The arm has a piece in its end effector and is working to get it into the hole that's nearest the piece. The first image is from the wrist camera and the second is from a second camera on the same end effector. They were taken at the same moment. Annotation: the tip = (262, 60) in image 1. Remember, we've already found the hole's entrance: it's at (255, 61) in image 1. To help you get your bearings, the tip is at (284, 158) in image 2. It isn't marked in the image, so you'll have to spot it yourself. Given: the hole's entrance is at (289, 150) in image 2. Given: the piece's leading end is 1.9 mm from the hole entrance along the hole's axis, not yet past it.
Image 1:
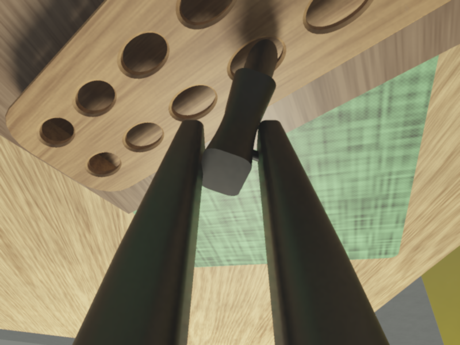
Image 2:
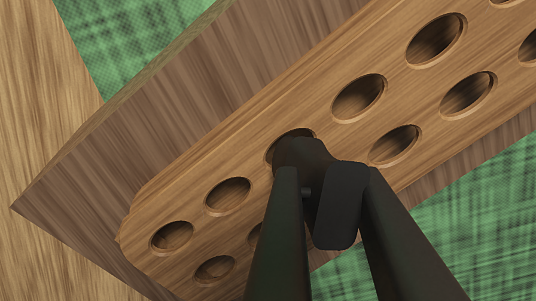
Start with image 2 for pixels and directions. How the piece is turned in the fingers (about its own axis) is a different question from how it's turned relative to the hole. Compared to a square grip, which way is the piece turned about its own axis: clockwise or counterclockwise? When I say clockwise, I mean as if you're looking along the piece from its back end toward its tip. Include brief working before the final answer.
Across its tip, its midline runs from (280, 181) to (288, 136)
Square in the fingers, that would run from (284, 181) to (284, 136)
So it's rolled about 10° clockwise
=> Clockwise

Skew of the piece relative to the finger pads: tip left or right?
Left

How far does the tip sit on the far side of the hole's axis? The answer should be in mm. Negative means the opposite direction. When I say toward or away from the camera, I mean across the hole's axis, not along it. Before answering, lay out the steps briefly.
Image 2: tip at (284, 158), hole at (289, 150)
Image 1: tip at (262, 60), hole at (255, 61)
Let g be the gap along the axis, d the offset away from image 2's camera, and s the offset to the right in image 2
s ≈ -1.9 mm
In image 2 it looks 1.8 mm out along the axis: 0.49 g + 0.87 d + 0.02 s = 1.8
In image 1 it looks -0.3 mm out along the axis: 0.48 g - 0.85 d + 0.2 s = -0.3
Solving: g = 2.0 mm, d = 1.0 mm
=> 1.0

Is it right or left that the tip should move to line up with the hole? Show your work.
Tip at (284, 158), hole at (289, 150)
Gap along the axis ≈ 1.9 mm
Pushed straight in, it lands at (283, 155)
Its miss has a component of 6.8 px left
Scale that way ≈ 3.7 px/mm
Offset = 6.8 / 3.7 = 1.8 mm
=> Right

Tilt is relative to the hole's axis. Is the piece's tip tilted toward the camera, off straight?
No.

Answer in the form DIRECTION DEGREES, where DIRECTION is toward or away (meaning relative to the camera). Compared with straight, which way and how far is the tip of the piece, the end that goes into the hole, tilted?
away 10

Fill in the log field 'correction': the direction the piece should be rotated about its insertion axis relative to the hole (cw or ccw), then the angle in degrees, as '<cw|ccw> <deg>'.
cw 38

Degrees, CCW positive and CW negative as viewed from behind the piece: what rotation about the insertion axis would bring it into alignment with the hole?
-38°

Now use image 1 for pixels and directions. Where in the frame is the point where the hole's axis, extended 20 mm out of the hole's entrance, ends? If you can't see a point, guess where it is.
(253, 109)

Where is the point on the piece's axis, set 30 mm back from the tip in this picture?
(227, 160)

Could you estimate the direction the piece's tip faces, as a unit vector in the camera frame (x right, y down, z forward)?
[0.28, -0.83, 0.48]

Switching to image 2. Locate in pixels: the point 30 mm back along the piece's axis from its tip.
(333, 200)

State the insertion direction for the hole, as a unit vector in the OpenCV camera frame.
[-0.08, -0.46, 0.88]

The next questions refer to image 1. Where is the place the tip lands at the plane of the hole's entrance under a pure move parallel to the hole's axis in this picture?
(262, 56)

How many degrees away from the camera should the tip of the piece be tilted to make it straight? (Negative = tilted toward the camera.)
13°

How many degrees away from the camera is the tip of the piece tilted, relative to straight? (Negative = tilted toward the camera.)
-13°

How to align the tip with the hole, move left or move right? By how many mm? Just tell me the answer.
Left, 1.6 mm
